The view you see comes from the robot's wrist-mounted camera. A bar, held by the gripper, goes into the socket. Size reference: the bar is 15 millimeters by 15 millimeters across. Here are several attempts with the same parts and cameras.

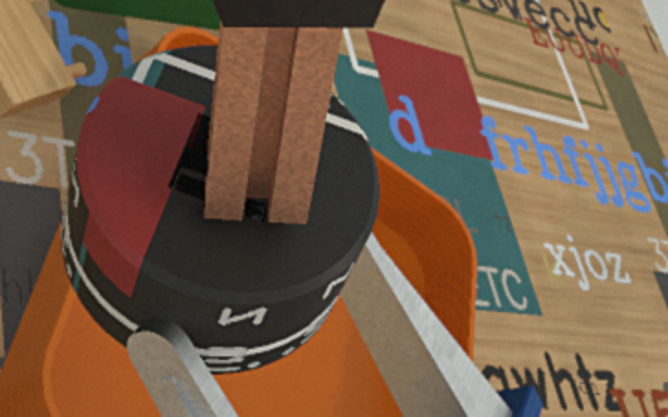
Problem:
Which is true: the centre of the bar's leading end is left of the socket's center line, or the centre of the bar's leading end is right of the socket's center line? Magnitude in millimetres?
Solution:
right, 4.5 mm
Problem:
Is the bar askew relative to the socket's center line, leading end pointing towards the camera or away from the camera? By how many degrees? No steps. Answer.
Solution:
towards, 2 degrees
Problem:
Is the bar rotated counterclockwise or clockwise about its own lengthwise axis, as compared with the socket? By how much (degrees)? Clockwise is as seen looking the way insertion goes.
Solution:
counterclockwise, 14 degrees
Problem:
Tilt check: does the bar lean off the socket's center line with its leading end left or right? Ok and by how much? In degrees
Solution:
right, 8 degrees
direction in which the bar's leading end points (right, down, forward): [-0.12, 0.78, 0.62]
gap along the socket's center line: 2.9 mm

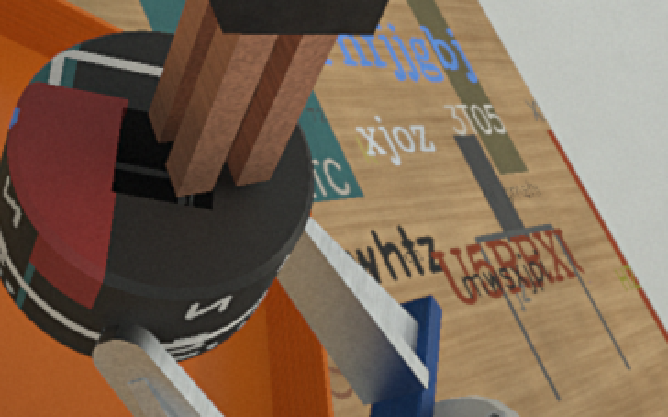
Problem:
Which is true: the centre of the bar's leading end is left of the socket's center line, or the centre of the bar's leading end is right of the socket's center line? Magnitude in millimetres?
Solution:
right, 5.1 mm
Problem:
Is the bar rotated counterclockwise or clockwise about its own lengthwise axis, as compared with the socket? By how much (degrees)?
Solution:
counterclockwise, 22 degrees
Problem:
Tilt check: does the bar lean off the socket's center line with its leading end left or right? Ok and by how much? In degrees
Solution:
right, 2 degrees
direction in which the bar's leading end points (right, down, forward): [-0.28, 0.69, 0.67]
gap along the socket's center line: 2.1 mm

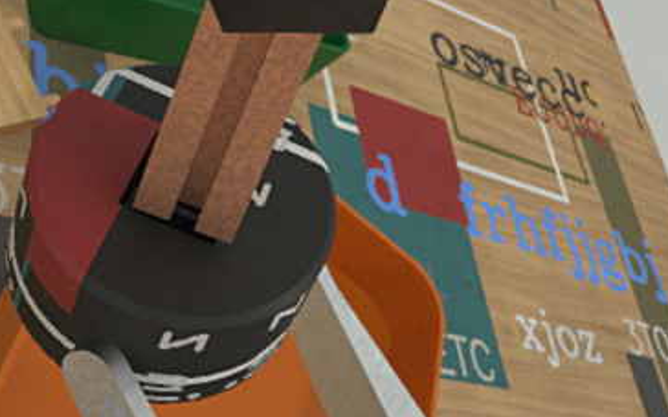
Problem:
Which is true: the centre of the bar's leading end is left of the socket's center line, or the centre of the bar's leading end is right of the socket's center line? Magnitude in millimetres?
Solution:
right, 1.6 mm
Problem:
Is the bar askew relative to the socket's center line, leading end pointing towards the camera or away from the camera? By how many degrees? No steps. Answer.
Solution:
towards, 6 degrees
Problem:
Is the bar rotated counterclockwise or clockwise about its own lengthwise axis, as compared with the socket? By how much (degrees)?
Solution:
counterclockwise, 4 degrees
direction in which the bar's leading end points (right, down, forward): [-0.32, 0.78, 0.54]
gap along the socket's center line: 3.1 mm

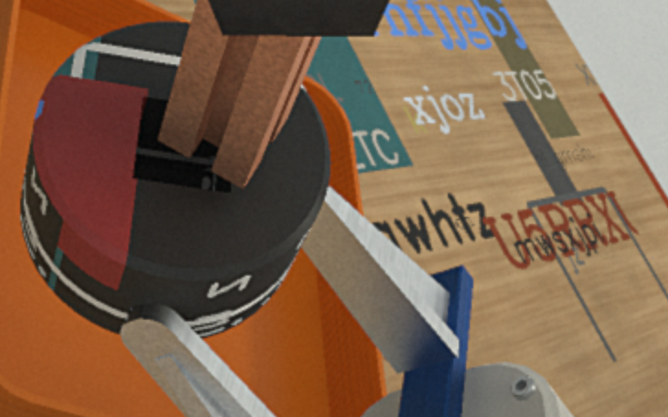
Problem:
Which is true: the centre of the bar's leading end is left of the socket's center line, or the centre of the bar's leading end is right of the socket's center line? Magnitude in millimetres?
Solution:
right, 4.8 mm
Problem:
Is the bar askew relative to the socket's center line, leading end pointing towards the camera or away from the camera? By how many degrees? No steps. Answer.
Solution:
away, 2 degrees
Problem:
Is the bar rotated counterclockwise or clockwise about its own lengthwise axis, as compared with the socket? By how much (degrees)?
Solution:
clockwise, 25 degrees
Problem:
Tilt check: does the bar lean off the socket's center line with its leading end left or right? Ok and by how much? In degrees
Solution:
right, 1 degree
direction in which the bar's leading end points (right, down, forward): [-0.24, 0.64, 0.73]
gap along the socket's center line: 5.8 mm

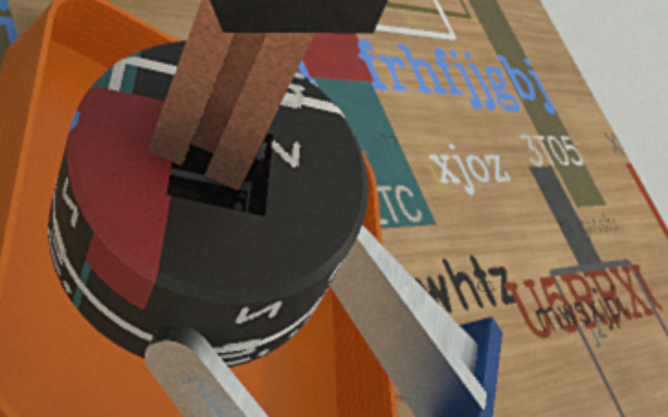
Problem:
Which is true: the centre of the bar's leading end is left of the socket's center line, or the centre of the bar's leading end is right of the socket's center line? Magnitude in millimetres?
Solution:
left, 3.5 mm
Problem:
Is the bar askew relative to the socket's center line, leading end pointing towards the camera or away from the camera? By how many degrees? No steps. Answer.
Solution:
away, 3 degrees
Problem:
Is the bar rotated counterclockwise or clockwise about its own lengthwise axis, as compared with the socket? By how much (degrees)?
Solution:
clockwise, 12 degrees
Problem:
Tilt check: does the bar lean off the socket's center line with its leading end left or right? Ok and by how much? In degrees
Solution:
left, 1 degree
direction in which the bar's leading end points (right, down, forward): [-0.28, 0.65, 0.71]
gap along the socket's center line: 2.9 mm

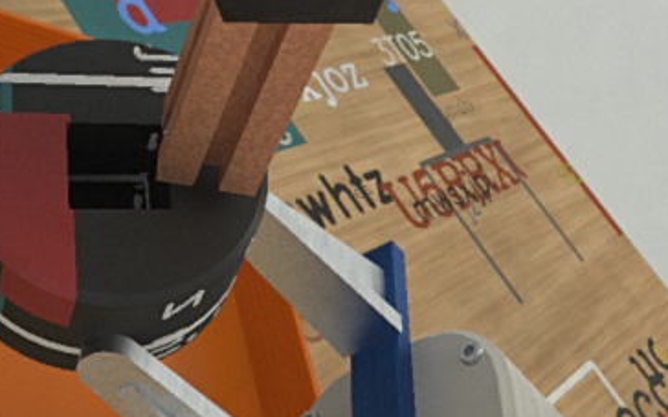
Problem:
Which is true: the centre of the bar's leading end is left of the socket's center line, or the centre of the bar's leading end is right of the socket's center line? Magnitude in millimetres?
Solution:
right, 12.2 mm
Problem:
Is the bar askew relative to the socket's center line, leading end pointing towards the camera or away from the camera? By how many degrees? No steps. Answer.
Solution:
0 degrees
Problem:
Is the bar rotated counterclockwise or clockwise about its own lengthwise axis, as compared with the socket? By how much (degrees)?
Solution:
clockwise, 10 degrees
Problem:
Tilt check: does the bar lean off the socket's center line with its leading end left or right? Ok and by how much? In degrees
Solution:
left, 1 degree
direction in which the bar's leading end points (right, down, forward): [-0.28, 0.69, 0.67]
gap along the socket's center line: 5.2 mm
